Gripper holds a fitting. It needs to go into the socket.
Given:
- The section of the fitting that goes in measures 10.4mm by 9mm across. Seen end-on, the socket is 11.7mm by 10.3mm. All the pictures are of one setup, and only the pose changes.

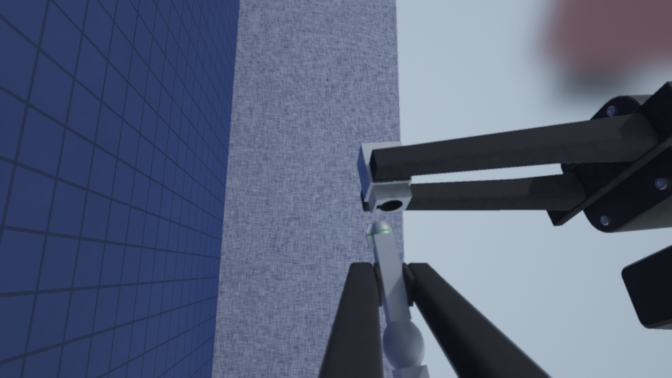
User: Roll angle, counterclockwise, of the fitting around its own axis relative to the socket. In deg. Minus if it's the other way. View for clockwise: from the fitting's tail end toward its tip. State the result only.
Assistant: 5

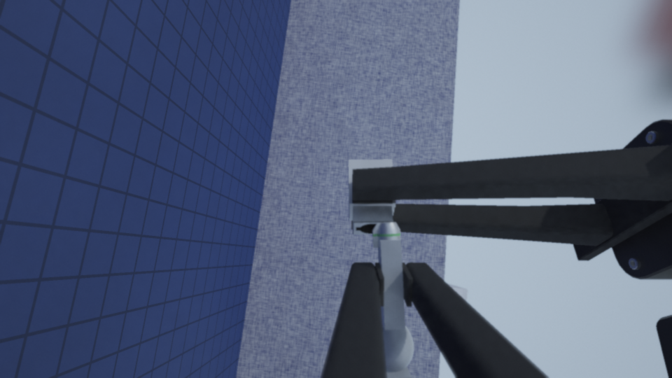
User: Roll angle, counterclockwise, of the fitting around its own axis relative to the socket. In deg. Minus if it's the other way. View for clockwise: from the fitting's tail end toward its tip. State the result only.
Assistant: -1

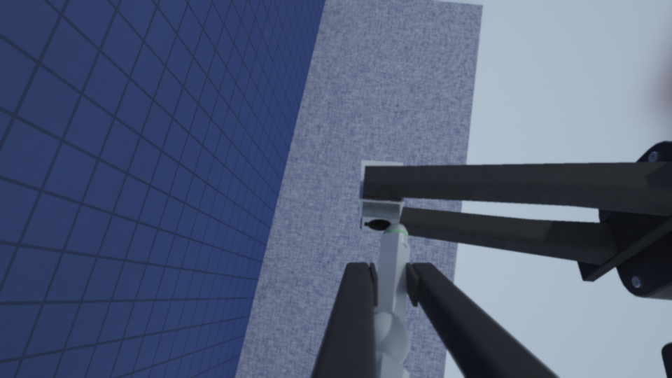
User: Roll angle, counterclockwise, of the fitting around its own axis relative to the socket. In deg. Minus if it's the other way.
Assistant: 30

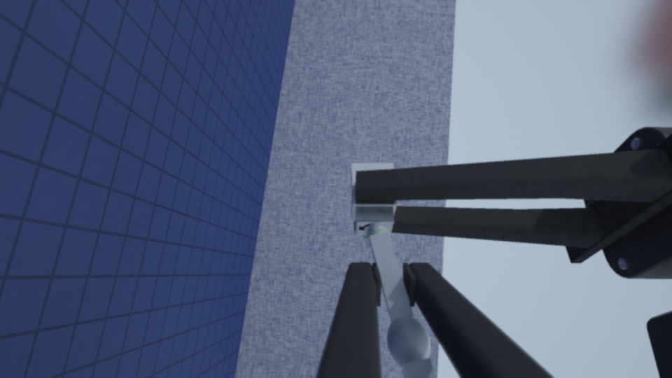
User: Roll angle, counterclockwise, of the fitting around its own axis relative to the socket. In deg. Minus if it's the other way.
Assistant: 7

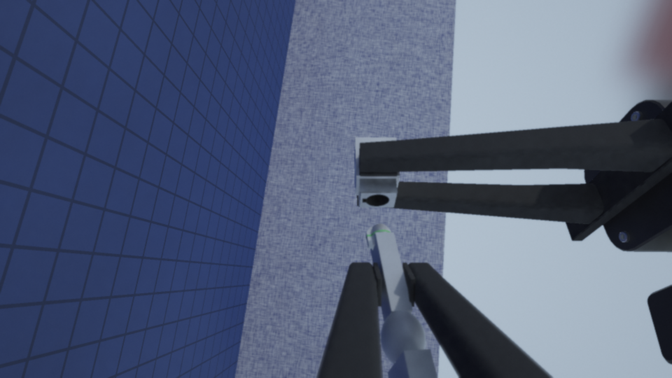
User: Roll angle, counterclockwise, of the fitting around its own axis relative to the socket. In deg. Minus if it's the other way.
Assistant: -8

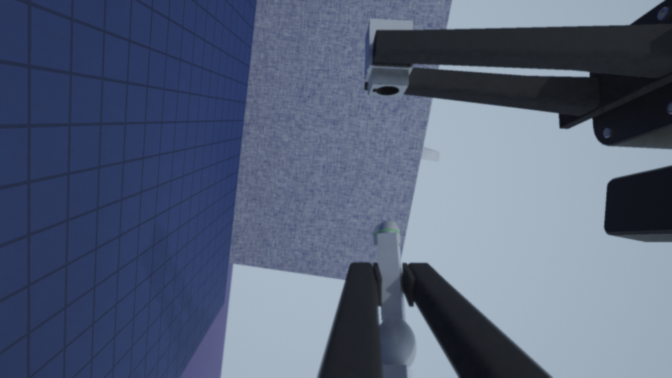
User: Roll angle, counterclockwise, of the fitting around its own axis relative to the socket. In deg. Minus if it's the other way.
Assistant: 18

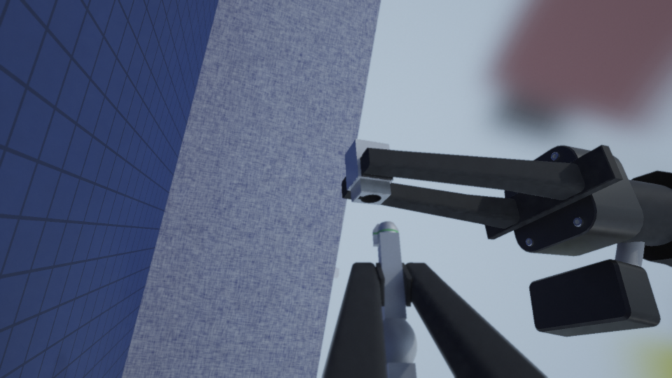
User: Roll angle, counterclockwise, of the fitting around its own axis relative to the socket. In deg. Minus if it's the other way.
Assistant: 19

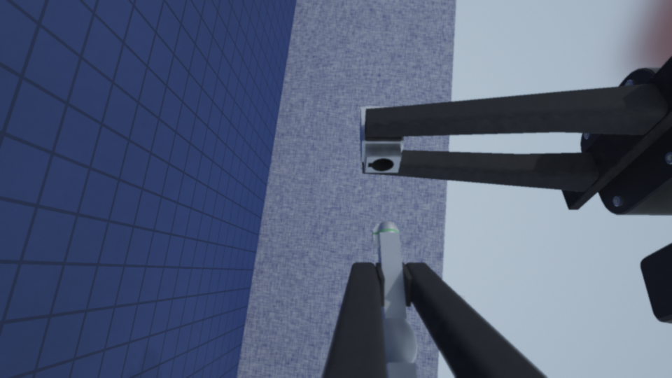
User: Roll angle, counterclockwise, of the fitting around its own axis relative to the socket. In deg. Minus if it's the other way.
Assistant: 0
